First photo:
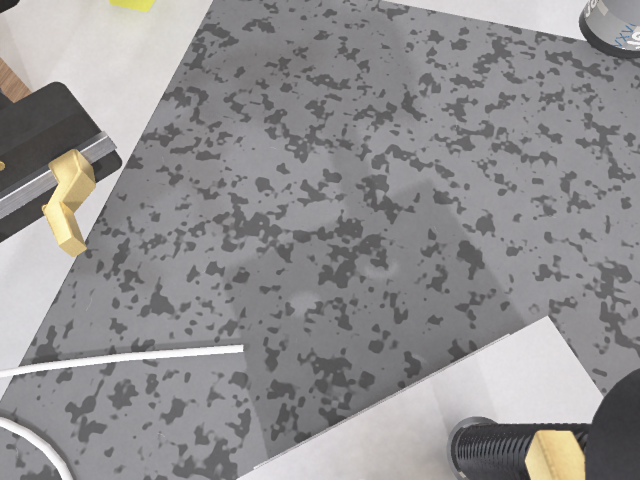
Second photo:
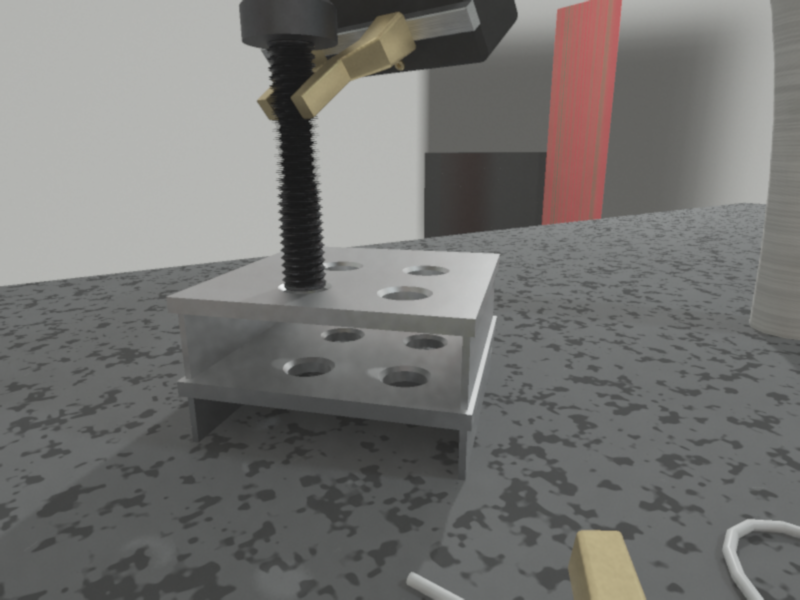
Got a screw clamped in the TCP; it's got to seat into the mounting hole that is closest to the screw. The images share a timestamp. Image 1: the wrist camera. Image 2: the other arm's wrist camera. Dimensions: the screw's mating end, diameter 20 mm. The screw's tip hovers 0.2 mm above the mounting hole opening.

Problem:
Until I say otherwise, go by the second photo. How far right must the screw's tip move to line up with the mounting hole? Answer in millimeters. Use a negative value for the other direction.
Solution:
0.1
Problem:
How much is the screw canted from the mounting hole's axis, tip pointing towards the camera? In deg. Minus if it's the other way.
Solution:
0
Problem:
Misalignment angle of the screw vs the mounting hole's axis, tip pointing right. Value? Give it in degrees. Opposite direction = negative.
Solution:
0
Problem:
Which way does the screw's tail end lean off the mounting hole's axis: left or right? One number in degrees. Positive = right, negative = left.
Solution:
0
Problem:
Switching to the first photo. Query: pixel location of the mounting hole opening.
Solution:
[481, 453]
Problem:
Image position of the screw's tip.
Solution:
[482, 453]
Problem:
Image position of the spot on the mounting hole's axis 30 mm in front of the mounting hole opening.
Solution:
[516, 461]
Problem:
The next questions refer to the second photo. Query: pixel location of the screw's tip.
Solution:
[304, 286]
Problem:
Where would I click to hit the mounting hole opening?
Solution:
[305, 286]
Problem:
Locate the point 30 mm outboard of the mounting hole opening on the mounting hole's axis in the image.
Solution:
[301, 220]
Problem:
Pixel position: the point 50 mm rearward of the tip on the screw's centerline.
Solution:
[298, 173]
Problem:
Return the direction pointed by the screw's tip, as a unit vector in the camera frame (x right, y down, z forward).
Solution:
[0.01, 0.96, 0.28]
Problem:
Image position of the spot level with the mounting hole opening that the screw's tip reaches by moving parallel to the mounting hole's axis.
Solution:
[304, 286]
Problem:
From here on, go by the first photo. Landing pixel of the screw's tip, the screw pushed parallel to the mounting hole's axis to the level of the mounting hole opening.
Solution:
[481, 453]
